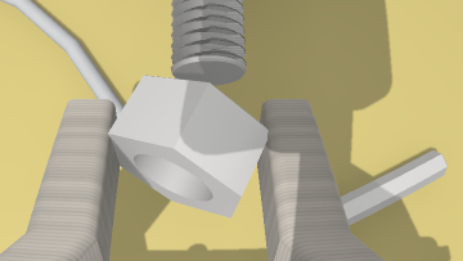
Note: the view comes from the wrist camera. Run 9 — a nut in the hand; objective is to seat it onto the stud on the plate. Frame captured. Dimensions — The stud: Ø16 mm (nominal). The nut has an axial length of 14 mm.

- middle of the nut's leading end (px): (203, 119)
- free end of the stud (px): (208, 74)
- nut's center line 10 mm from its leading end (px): (181, 162)
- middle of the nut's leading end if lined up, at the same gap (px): (209, 122)
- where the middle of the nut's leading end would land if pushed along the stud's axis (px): (203, 70)
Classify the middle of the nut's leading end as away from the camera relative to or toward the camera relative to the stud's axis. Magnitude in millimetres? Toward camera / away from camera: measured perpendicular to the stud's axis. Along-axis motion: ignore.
2 mm toward
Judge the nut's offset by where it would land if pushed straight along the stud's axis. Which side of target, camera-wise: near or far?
Near.
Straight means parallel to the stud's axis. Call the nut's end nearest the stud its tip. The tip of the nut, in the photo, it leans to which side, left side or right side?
right
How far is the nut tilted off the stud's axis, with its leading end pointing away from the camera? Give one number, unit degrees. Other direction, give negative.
+12
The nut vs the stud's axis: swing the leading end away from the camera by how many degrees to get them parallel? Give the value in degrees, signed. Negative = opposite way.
-12
